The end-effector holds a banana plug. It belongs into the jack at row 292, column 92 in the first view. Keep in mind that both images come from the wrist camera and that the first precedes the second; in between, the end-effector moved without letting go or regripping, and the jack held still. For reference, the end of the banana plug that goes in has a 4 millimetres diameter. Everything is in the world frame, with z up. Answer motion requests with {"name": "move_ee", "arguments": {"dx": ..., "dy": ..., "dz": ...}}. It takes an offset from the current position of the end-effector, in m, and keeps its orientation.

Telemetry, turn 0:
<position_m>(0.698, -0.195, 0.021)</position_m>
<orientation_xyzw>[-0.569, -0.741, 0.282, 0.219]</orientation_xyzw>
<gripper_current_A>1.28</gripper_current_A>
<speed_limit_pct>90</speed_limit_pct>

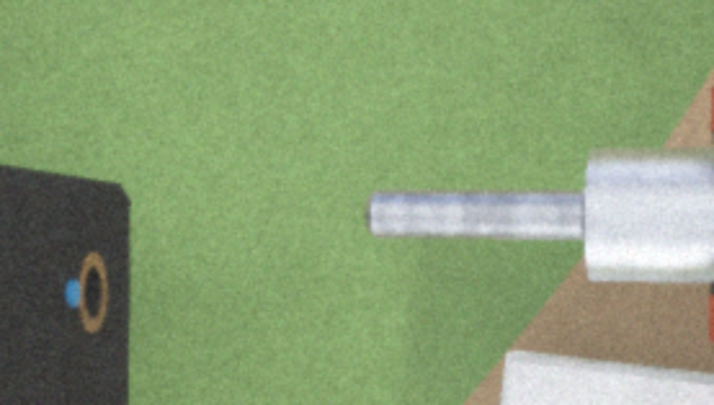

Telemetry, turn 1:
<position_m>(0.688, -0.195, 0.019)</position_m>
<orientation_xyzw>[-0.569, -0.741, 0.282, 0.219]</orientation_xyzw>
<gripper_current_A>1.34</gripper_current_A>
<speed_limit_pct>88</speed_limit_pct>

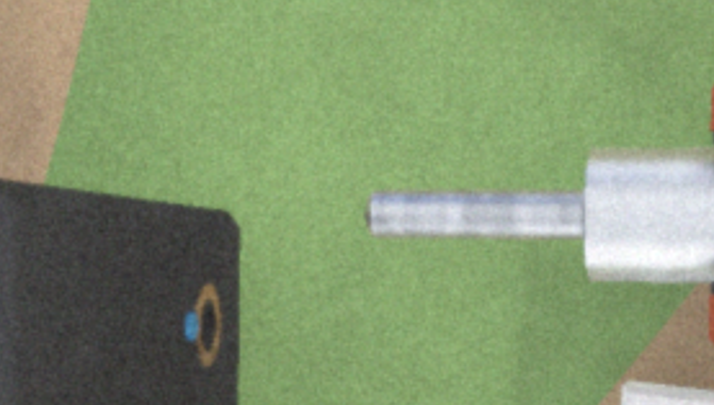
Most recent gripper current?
1.34 A

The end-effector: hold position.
{"name": "move_ee", "arguments": {"dx": 0.000, "dy": 0.000, "dz": 0.000}}
